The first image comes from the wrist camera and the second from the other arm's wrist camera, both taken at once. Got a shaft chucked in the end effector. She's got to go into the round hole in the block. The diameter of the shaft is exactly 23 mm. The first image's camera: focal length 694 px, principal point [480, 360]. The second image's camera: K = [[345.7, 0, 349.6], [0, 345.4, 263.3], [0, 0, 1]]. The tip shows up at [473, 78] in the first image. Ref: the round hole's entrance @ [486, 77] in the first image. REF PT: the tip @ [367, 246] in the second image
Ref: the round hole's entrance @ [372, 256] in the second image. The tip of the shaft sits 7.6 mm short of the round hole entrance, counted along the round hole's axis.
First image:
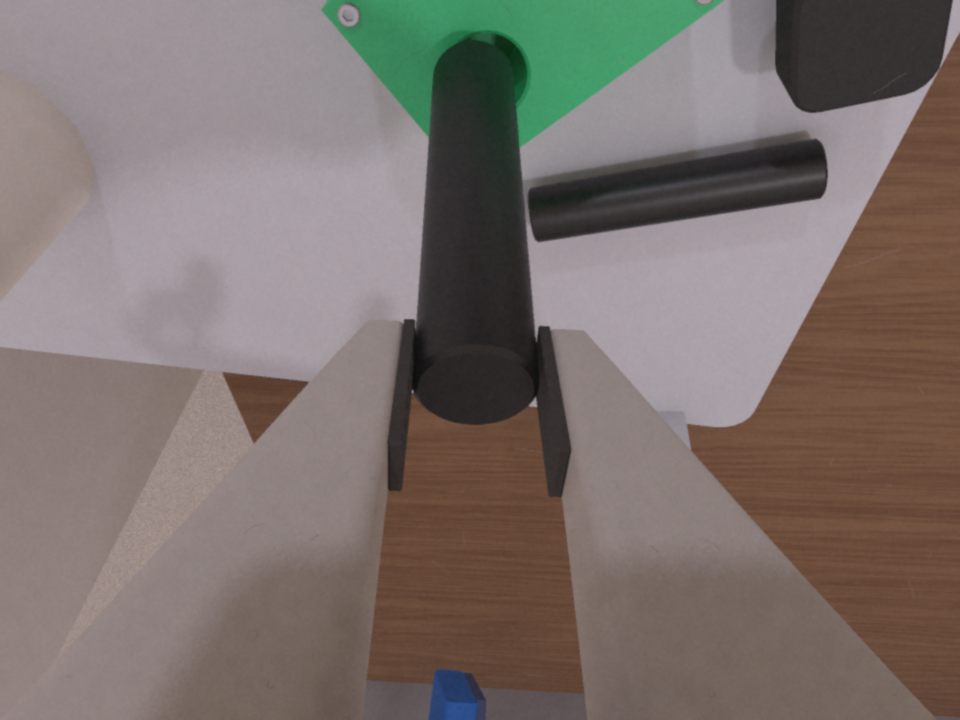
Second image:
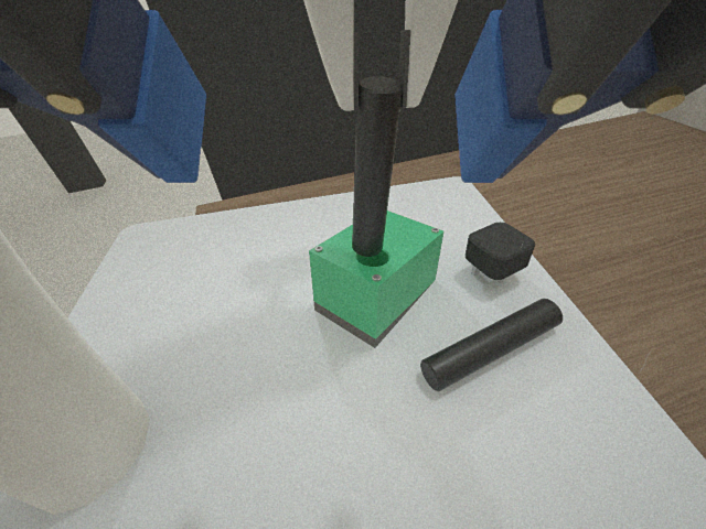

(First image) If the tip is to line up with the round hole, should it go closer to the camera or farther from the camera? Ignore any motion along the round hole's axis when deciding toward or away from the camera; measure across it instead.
Farther
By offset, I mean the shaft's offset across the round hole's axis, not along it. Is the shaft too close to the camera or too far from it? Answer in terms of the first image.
Too close
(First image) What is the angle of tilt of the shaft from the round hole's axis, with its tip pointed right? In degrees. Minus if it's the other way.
1
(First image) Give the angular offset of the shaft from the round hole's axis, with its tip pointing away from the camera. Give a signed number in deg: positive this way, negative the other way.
-9
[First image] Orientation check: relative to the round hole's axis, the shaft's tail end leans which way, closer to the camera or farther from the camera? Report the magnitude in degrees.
Farther, 9°
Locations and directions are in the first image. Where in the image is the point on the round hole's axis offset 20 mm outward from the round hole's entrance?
[488, 102]
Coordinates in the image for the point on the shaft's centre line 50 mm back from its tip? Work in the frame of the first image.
[474, 183]
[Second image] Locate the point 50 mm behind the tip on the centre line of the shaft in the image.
[371, 189]
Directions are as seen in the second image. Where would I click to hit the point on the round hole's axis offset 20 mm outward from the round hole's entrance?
[373, 233]
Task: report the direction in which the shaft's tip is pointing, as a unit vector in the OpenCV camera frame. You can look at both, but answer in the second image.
[-0.02, 0.70, 0.71]
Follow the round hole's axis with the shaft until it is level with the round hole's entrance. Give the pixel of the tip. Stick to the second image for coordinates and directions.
[367, 255]
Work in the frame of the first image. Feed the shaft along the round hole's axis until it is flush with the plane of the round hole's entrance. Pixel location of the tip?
[473, 69]
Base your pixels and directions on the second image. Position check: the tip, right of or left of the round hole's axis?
Left
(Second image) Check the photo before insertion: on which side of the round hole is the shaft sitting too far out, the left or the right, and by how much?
The left, 4.5 mm
